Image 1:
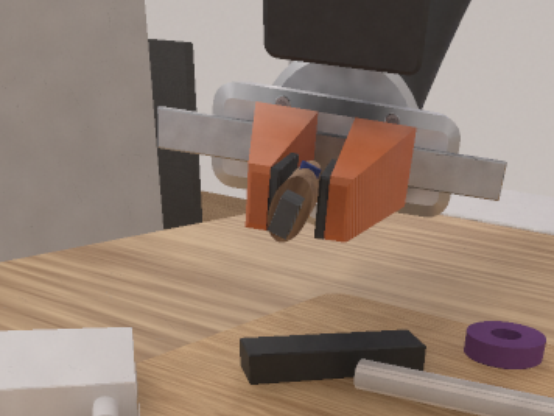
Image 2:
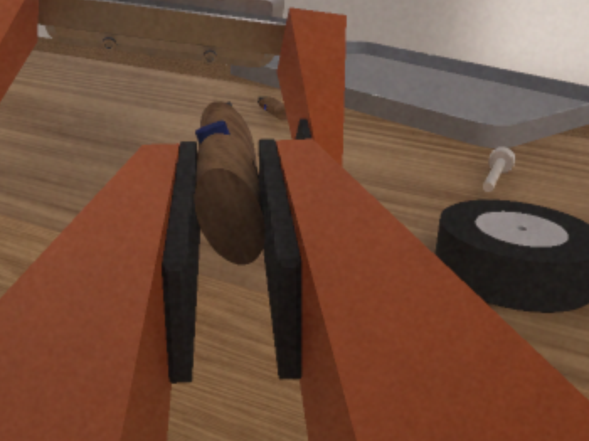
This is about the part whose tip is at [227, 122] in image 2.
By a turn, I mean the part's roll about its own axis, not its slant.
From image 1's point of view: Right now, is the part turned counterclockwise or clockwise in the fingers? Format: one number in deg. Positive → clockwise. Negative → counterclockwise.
18
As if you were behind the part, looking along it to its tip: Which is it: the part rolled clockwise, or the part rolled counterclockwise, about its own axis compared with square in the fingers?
Counterclockwise
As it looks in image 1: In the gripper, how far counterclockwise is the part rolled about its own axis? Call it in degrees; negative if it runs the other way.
-18
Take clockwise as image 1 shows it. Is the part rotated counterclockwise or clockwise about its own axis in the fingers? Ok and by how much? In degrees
Clockwise, 18°
